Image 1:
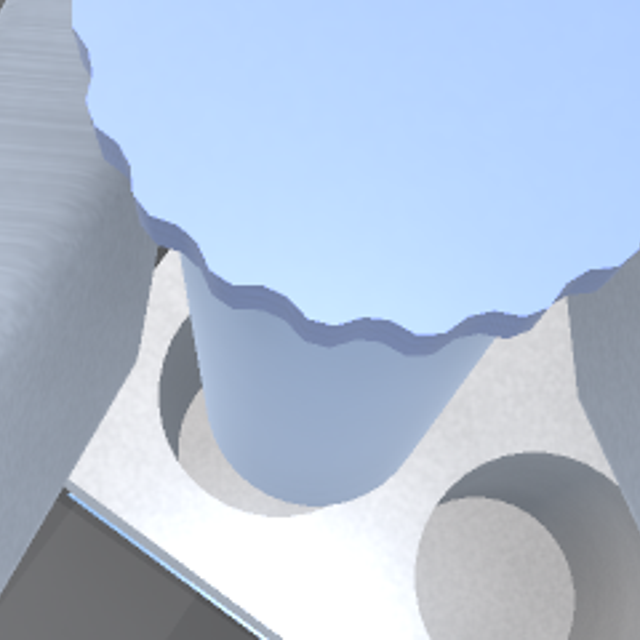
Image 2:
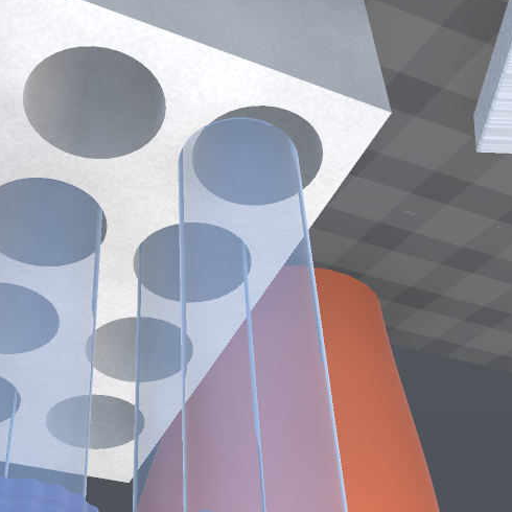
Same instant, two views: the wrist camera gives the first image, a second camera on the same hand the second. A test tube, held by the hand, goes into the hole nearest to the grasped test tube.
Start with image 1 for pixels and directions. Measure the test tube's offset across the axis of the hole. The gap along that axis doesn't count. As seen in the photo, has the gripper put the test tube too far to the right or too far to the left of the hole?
It has put it too far to the right.
